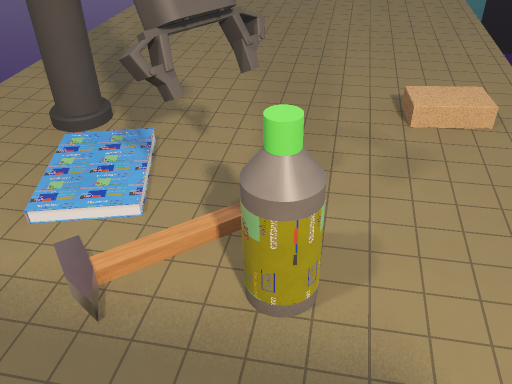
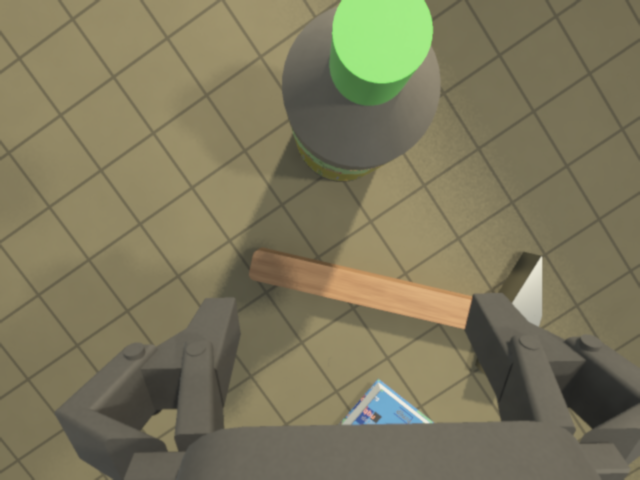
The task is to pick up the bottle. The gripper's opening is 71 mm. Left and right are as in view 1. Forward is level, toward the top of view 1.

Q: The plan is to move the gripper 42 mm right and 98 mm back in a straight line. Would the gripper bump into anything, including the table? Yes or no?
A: Yes
